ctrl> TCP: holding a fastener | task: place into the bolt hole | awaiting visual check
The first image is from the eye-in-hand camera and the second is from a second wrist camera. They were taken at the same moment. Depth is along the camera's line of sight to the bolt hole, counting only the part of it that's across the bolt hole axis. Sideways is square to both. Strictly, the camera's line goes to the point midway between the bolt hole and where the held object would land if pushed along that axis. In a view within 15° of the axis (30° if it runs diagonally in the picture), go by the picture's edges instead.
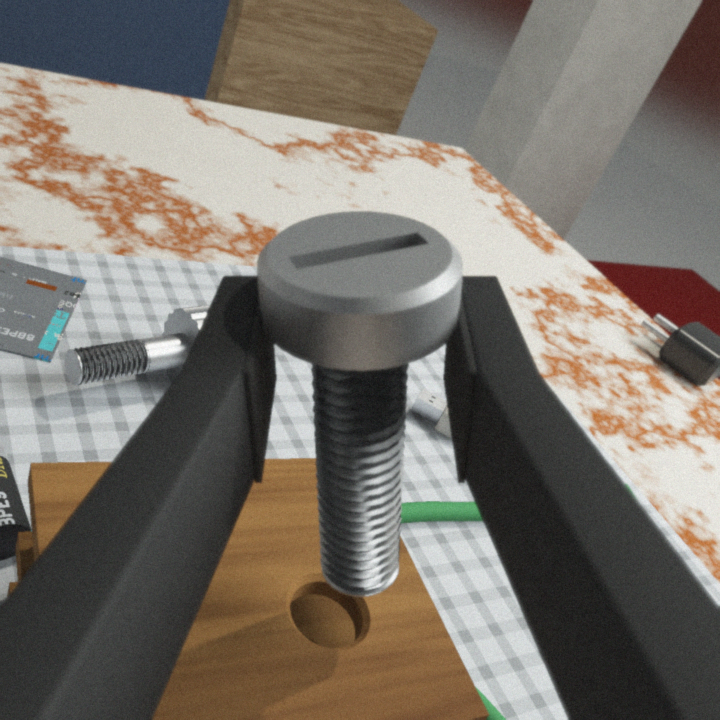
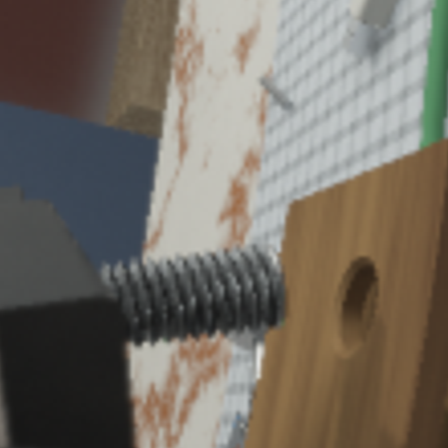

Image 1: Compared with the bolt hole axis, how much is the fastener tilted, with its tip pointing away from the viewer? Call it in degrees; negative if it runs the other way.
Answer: +9
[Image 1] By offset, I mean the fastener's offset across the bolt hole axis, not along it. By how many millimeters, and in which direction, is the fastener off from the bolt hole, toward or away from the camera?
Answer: 1 mm toward the camera
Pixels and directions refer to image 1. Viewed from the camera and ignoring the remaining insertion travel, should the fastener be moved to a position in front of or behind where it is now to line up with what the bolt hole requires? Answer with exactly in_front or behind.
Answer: behind
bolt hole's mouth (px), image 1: x=328, y=610
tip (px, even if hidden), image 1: x=359, y=566
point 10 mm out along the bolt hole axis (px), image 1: x=344, y=580
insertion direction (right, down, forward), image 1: [-0.35, 0.77, 0.54]
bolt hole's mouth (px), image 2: x=353, y=306
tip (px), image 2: x=275, y=285
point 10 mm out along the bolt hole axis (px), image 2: x=304, y=295
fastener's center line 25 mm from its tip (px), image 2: x=136, y=304
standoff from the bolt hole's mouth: 1.6 cm
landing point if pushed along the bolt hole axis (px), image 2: x=357, y=304
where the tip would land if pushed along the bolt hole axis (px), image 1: x=332, y=615
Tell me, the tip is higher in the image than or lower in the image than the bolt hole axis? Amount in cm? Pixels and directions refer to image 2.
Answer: higher, 0.1 cm
